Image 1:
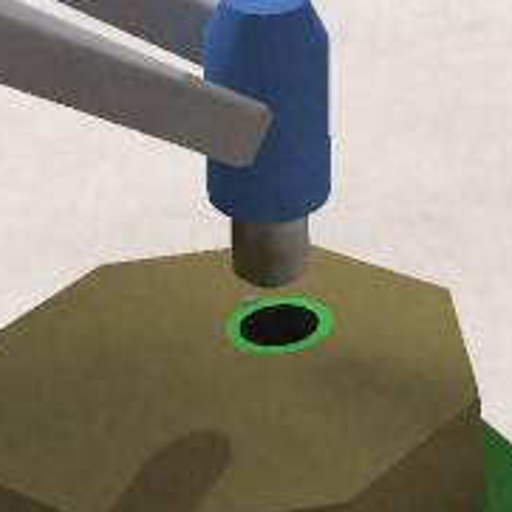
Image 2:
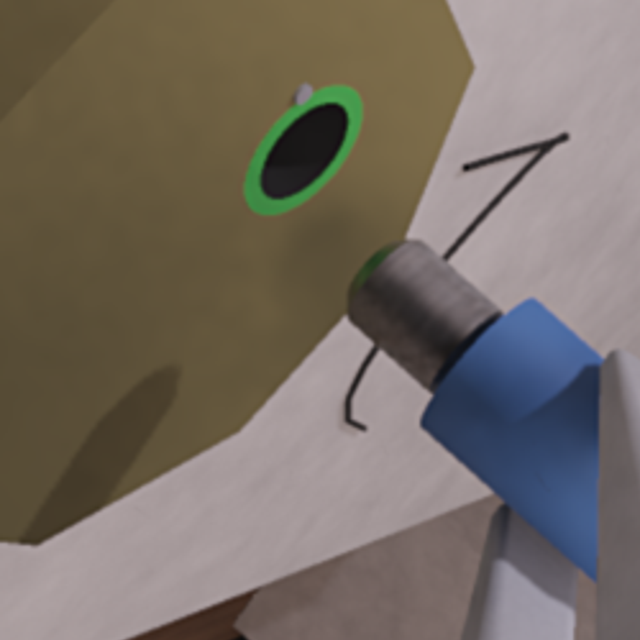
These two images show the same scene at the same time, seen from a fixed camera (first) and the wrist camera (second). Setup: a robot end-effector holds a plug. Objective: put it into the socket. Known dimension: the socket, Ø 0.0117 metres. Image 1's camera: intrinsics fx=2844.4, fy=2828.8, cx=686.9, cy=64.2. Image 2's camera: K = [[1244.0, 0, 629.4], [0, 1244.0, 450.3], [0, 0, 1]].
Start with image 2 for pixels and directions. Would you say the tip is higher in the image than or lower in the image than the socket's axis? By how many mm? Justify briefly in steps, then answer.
Tip at [374, 270], socket at [305, 151]
Gap along the axis ≈ 12.1 mm
Pushed straight in, it lands at [287, 195]
Its miss has a component of 44.0 px toward the bottom of the picture
Scale that way ≈ 10.07 px/mm
Offset = 44.0 / 10.07 = 4.4 mm
So: Lower, 4.4 mm
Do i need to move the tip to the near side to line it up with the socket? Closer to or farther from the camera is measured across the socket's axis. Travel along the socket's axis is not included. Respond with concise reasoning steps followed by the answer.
Image 2: tip at [374, 270], socket at [305, 151]
Image 1: tip at [270, 273], socket at [278, 325]
Let g be the gap along the axis, d the offset away from image 2's camera, and s the offset downward in image 2
s ≈ 4.4 mm
In image 2 it looks 12.1 mm out along the axis: 0.89 g + 0.46 d - 0.01 s = 12.1
In image 1 it looks 7.5 mm out along the axis: 0.85 g - 0.33 d - 0.4 s = 7.5
Solving: g = 12.1 mm, d = 3.0 mm
So: Yes
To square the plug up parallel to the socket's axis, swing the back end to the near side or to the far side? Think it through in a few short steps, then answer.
If it were straight, the plug would be seen about 68° from end-on
It's seen about 73° from end-on
Its back end leans 73 - 68 = 5° to the far side, so its tip points to the near side
So: Near side
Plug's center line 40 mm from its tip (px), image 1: [265, 28]
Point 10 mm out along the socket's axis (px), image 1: [272, 266]
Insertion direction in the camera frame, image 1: [0.02, 0.89, 0.45]
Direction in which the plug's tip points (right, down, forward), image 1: [-0.06, 0.87, 0.50]
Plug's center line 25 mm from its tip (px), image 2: [562, 437]
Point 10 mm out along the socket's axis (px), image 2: [378, 215]
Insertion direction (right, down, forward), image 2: [-0.75, -0.65, 0.14]
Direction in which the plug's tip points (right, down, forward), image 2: [-0.75, -0.66, 0.04]
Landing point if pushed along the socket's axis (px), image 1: [278, 345]
